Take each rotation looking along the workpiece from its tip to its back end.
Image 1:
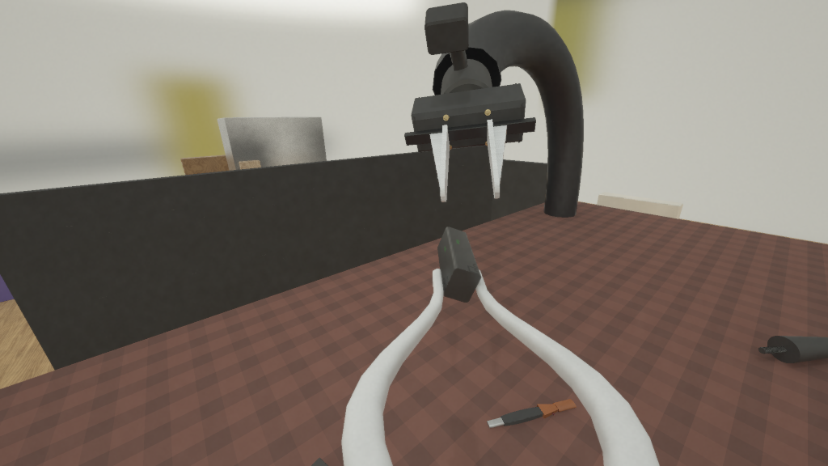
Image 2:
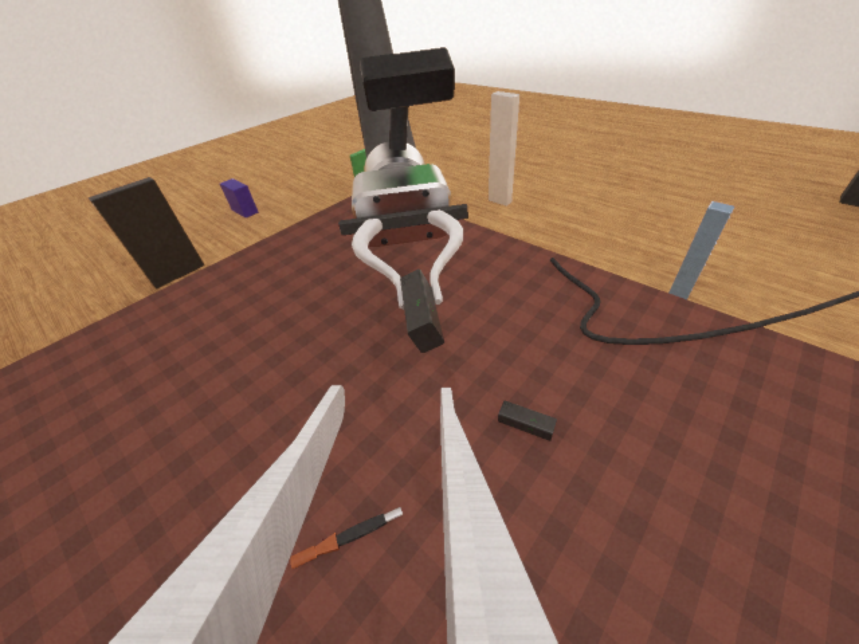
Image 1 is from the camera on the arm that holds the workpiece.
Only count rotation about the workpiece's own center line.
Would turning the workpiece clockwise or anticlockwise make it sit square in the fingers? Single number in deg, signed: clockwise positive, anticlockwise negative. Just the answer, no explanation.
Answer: 20.7
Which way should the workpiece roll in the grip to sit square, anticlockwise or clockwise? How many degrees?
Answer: Clockwise, 20.7 degrees
